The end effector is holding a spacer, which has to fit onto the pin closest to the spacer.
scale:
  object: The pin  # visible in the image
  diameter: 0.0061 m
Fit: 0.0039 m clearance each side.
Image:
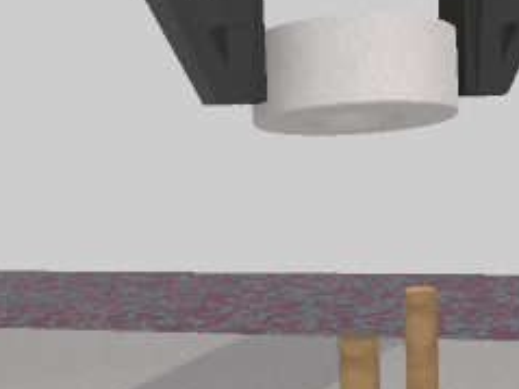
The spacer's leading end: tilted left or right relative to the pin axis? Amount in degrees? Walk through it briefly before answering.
Leading end at [355, 120]
10 mm back along its center line: [352, 48]
If it were straight, that would be at [353, 46]
The difference has a component of 1.6 px left
At about 7.18 px/mm, that's 1.6 / 7.18 = 0.2 mm
Its top leans asin(0.2 / 10) = 1° that way, so its leading end points right
Answer: 1 degree right
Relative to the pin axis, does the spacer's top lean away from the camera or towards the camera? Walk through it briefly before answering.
If it were straight, the spacer would be seen about 90° from end-on
It's seen about 98° from end-on
Its top leans 98 - 90 = 8° away from the camera, so its leading end points towards the camera
Answer: away
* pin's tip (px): [358, 336]
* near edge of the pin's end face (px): [358, 341]
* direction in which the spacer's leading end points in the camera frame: [0.05, 1.00, 0.07]
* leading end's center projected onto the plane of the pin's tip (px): [360, 338]
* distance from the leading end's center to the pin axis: 1.0 mm
